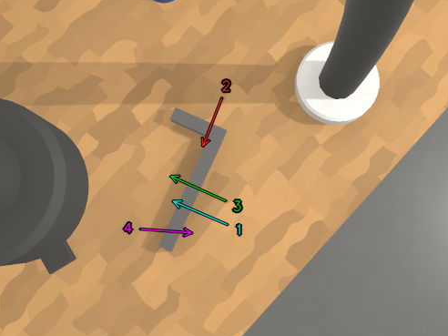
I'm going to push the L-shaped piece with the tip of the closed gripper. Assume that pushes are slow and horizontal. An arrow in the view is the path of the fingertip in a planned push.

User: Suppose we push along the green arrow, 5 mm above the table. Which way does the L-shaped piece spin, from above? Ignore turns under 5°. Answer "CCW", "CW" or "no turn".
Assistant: CW
